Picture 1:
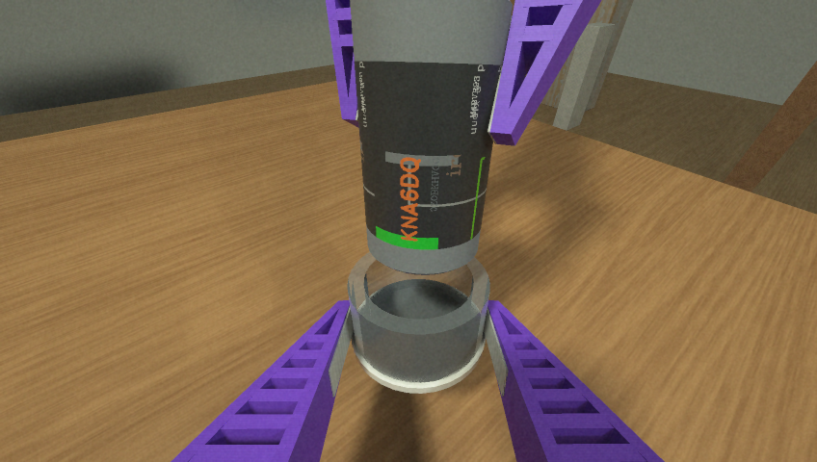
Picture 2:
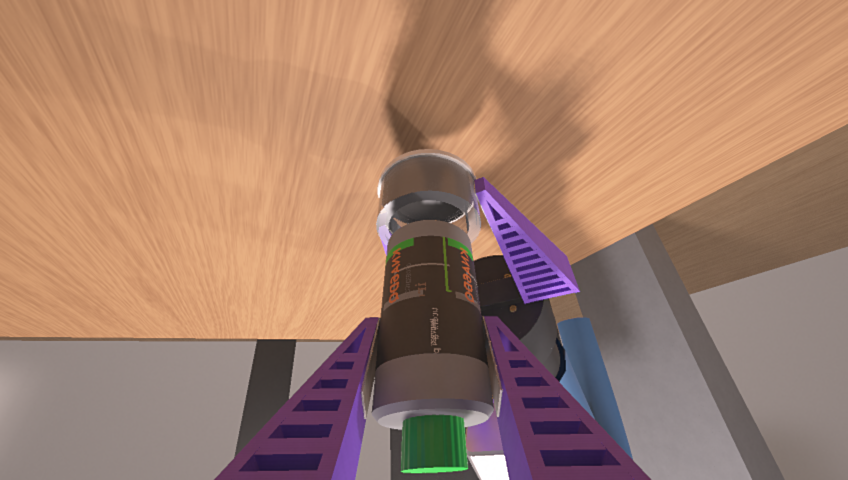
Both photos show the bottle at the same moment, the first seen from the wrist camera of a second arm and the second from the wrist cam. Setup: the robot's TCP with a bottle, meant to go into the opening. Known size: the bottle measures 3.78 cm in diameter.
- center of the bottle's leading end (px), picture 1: (422, 245)
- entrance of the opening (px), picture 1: (418, 276)
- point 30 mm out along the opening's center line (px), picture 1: (419, 202)
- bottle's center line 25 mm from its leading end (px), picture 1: (425, 176)
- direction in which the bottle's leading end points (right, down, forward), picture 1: [-0.03, 0.88, 0.48]
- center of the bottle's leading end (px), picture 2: (429, 245)
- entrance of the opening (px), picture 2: (428, 229)
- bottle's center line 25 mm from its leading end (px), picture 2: (430, 293)
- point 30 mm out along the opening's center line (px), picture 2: (430, 283)
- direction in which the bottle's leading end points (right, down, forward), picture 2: [-0.03, -0.76, 0.65]
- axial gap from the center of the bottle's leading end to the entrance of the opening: 12.1 mm
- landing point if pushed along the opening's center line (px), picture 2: (428, 225)
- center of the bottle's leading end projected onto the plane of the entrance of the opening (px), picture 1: (422, 272)

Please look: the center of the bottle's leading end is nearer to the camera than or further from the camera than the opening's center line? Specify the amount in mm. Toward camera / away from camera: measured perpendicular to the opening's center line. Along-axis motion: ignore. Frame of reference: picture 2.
2.9 mm nearer

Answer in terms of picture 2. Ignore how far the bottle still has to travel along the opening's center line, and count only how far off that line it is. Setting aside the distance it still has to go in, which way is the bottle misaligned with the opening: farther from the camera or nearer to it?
Nearer

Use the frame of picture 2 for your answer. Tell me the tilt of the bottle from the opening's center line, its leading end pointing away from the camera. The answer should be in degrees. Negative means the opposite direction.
2

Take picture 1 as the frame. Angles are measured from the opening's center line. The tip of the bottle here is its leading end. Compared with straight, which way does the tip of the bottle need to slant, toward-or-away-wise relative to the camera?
Away from the camera

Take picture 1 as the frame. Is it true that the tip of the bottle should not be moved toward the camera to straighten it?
Yes

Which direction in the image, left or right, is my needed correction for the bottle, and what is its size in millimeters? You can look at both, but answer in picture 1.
Left, 1.2 mm

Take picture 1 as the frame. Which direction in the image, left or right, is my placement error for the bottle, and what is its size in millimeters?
Right, 1.2 mm
